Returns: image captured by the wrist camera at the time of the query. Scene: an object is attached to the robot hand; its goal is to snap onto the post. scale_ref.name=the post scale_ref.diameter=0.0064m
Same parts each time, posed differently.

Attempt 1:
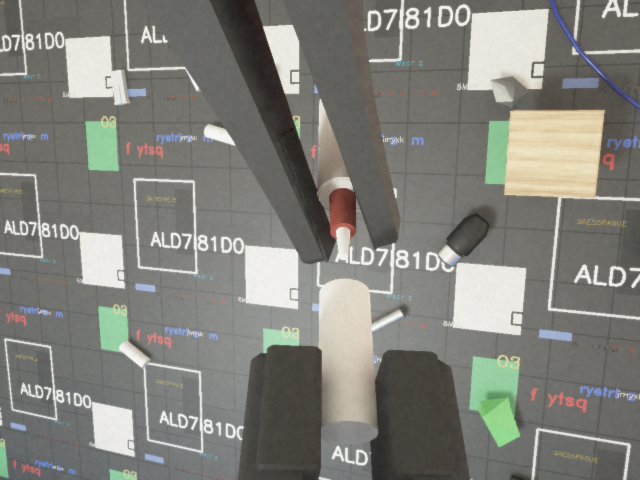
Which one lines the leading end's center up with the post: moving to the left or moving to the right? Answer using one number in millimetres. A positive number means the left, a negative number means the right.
0.0
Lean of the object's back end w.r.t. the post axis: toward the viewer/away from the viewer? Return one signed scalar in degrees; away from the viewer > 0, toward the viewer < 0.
0.0
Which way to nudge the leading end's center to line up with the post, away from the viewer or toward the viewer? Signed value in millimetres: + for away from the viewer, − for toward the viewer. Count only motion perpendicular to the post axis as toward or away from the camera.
0.0
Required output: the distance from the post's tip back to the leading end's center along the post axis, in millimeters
9.4 mm

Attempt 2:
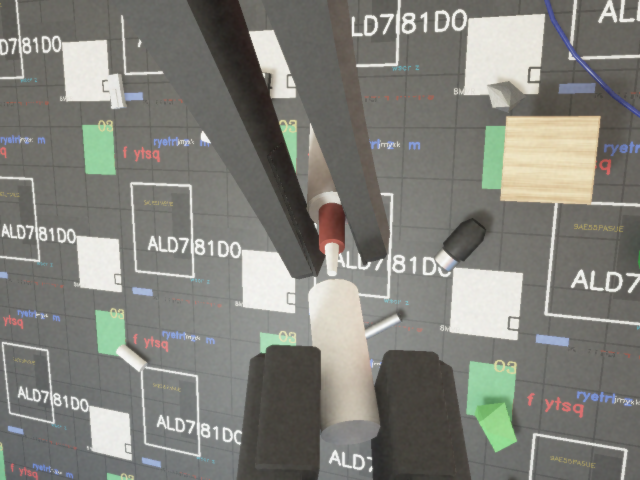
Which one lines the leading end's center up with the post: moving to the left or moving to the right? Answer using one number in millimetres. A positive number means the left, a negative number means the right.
0.2
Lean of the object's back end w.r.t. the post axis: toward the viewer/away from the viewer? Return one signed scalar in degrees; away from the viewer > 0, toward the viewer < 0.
-0.4
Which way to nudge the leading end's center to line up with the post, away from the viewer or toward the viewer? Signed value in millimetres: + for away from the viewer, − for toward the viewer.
1.8
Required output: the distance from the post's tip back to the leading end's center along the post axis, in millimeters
6.6 mm

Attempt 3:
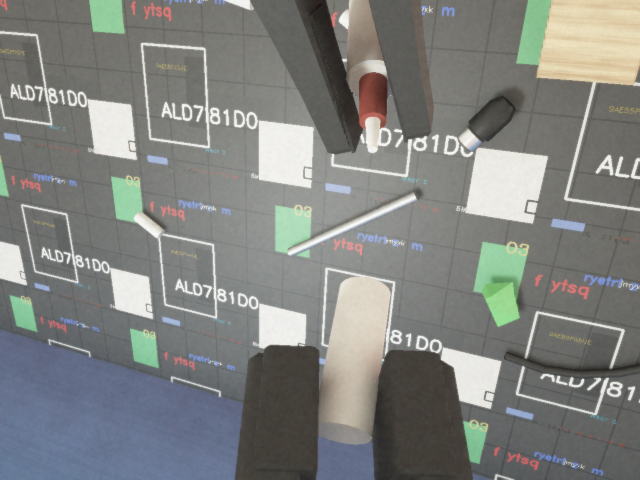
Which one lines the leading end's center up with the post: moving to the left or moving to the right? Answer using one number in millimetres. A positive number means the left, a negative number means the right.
-1.1
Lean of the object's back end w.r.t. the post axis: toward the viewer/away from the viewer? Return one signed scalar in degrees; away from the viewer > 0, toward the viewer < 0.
-9.4
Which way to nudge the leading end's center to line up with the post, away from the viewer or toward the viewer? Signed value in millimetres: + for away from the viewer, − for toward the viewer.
-11.7
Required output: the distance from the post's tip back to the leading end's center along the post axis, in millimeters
26.1 mm

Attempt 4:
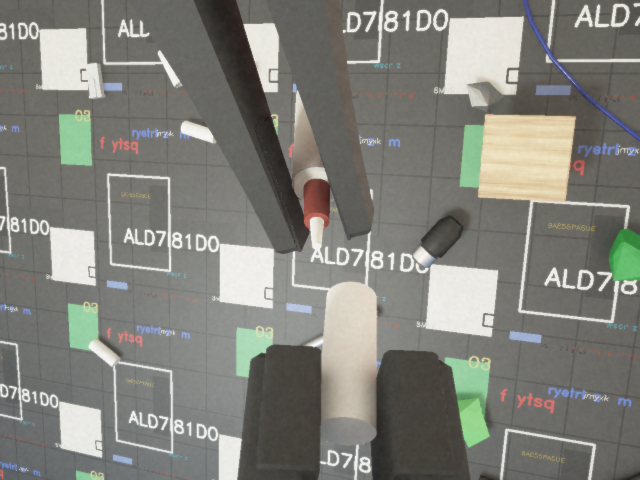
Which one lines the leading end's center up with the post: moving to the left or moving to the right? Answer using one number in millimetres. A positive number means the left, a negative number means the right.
7.0
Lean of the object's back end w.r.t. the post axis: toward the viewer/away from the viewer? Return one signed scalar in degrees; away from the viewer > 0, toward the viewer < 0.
-3.6
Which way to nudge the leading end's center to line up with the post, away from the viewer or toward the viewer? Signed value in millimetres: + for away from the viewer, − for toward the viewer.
-3.1
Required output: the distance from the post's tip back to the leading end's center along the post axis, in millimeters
11.3 mm
